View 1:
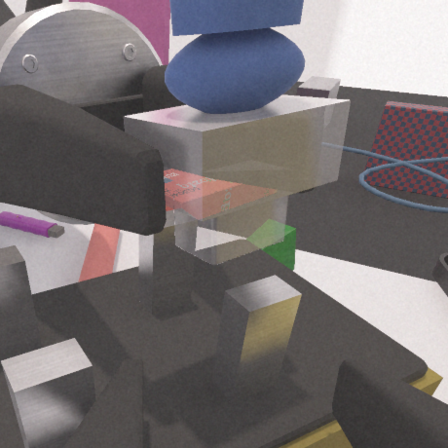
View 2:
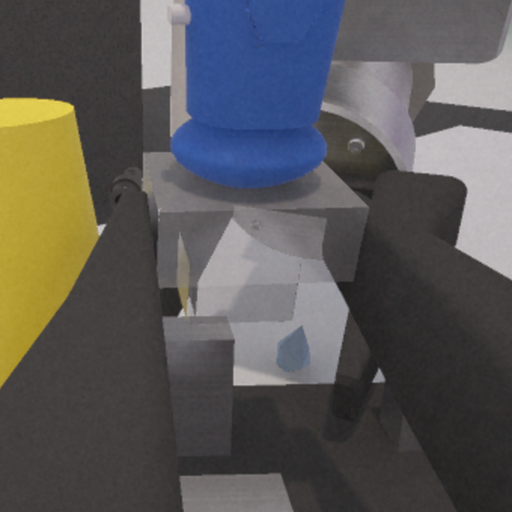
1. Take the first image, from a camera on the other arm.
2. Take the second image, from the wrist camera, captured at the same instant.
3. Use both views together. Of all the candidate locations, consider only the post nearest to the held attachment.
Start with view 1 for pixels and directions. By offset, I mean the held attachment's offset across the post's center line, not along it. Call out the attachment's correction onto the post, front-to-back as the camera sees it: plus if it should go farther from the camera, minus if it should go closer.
-1 mm

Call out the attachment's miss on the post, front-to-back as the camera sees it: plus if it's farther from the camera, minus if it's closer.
+1 mm

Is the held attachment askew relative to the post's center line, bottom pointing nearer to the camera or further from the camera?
Nearer

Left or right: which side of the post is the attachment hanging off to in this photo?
left

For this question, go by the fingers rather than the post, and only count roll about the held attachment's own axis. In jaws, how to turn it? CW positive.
+3°

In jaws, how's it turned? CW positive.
-3°

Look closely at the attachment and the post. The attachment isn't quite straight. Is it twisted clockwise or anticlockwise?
anticlockwise
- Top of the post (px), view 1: (263, 292)
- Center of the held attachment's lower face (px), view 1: (229, 243)
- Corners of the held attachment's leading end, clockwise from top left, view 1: (173, 245), (242, 223), (286, 240), (213, 266)
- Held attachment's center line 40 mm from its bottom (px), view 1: (235, 35)
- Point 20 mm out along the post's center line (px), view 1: (279, 214)
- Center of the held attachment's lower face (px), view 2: (231, 300)
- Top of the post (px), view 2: (195, 327)
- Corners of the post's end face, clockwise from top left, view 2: (159, 317), (226, 315), (234, 339), (162, 341)
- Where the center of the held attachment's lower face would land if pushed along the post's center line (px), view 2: (230, 346)
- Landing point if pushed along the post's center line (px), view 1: (223, 283)
